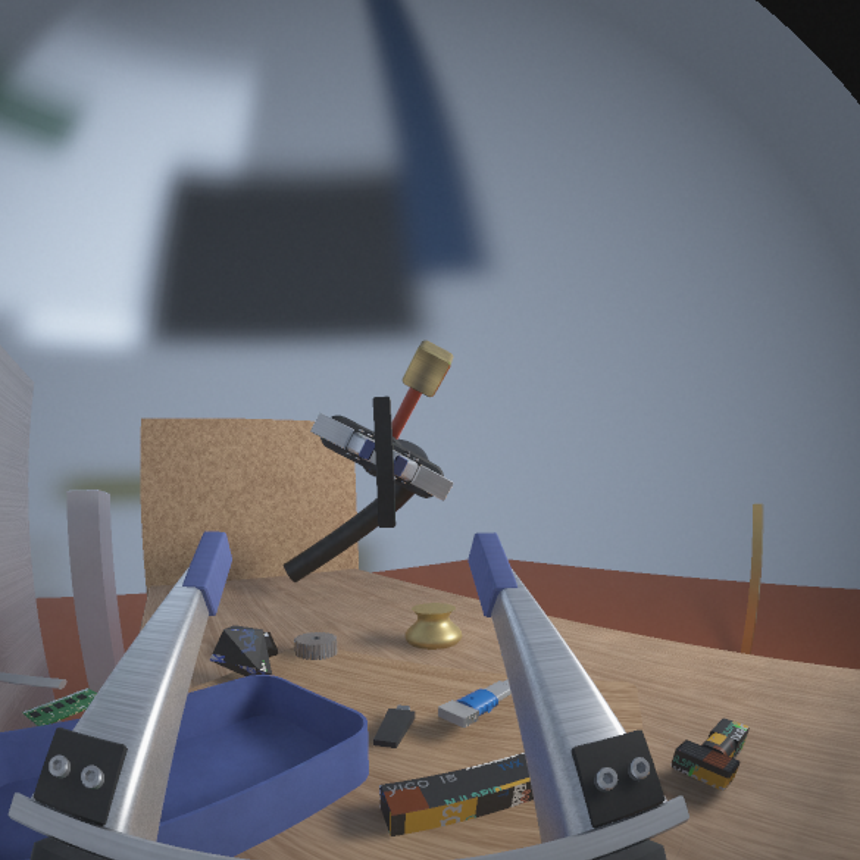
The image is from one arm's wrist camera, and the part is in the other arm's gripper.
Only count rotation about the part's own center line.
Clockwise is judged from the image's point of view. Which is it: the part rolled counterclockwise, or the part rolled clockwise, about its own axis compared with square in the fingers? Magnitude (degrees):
counterclockwise, 30.0°
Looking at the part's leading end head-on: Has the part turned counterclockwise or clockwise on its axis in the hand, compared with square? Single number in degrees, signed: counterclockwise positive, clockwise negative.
+30.0
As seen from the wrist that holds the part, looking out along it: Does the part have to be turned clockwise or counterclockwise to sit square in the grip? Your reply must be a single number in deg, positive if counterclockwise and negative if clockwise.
+30.0
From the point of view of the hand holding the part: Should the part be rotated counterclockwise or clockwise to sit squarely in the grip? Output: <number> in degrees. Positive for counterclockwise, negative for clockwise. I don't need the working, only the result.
+30.0
